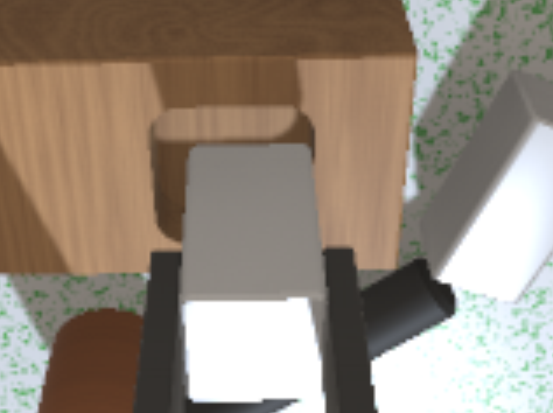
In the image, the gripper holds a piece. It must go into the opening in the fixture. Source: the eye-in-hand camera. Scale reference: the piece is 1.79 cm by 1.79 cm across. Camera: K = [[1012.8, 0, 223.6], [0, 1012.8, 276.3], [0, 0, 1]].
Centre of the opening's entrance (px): (232, 178)
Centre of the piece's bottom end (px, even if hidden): (250, 193)
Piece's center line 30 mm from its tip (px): (253, 325)
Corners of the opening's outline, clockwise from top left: (146, 108), (315, 105), (311, 242), (157, 244)
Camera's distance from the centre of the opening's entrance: 15.8 cm
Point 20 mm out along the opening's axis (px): (231, 256)
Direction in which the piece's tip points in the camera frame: [0.01, -0.62, 0.78]
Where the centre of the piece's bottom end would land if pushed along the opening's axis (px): (250, 175)
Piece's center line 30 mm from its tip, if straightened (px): (251, 325)
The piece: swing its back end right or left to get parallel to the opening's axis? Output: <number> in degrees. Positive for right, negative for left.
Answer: 0
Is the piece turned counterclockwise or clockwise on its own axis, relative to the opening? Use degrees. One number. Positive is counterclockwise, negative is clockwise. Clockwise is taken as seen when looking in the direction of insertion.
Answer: 0
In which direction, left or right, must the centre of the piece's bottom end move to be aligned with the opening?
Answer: Left
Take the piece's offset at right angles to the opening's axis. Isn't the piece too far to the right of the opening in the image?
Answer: Yes
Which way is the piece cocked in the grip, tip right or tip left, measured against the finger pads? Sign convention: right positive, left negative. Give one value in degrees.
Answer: 0
